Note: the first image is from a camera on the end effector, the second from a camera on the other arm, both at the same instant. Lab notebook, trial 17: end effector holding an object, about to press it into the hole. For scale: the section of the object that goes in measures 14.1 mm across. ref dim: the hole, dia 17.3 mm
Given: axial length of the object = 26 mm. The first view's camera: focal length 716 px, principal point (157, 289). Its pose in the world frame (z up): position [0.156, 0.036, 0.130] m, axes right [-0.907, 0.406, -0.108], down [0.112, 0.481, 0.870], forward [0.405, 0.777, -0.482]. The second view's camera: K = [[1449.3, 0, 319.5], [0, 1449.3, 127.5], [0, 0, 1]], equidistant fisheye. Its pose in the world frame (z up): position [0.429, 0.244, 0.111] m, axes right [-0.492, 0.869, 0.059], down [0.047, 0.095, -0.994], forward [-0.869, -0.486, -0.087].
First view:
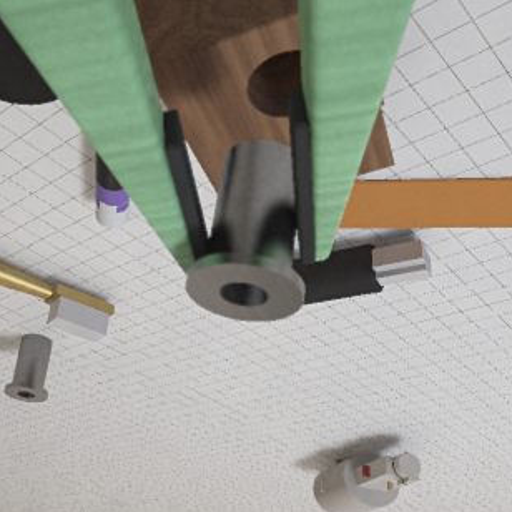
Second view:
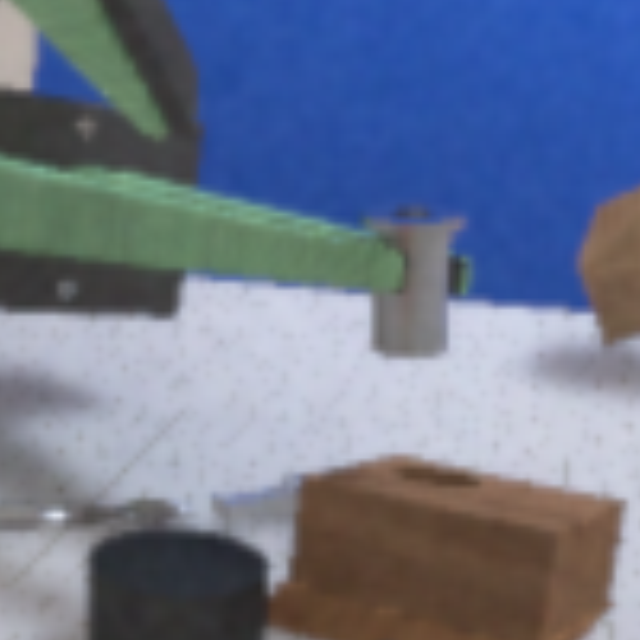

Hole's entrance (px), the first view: (290, 85)
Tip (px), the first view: (263, 166)
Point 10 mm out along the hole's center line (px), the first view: (297, 121)
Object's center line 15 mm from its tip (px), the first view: (252, 237)
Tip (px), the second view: (409, 348)
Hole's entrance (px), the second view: (436, 476)
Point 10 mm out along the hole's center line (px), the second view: (443, 426)
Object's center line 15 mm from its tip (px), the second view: (410, 271)
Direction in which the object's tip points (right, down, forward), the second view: [-0.01, 0.99, 0.15]
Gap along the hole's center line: 24.2 mm
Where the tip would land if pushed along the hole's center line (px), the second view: (391, 474)
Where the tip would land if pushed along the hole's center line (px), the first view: (249, 73)

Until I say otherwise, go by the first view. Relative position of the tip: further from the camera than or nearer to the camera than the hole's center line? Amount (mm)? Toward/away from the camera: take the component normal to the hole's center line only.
Nearer, 5.4 mm

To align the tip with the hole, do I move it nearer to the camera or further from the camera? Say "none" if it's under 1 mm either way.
Further

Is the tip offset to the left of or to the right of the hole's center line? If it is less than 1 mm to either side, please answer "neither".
Left

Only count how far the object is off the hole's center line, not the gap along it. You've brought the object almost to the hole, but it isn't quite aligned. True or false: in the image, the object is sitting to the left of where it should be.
True

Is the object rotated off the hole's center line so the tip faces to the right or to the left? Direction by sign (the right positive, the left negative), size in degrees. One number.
13.2

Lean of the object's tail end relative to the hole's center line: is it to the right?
No

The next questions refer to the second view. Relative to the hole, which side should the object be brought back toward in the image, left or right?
Right

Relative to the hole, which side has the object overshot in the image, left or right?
Left
